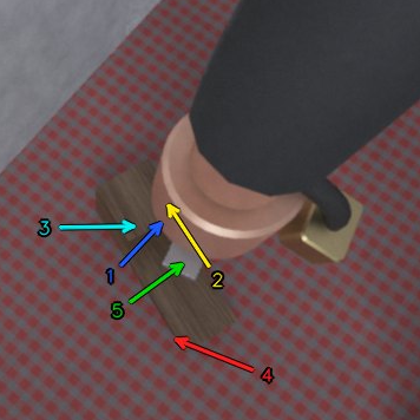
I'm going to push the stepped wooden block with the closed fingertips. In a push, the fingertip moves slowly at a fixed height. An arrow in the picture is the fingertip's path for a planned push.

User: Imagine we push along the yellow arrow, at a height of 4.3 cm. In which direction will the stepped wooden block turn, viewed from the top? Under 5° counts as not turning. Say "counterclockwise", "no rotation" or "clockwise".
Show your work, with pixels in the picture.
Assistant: The push goes from (208, 265) to (168, 205).
In the picture, it goes mostly up.
The center of mass is at (150, 234). Projected to the push's height, it's at (153, 227).
The push's line passes right of the center of mass.
Pushing up, right of the center of mass, turns it counterclockwise.
Answer: counterclockwise
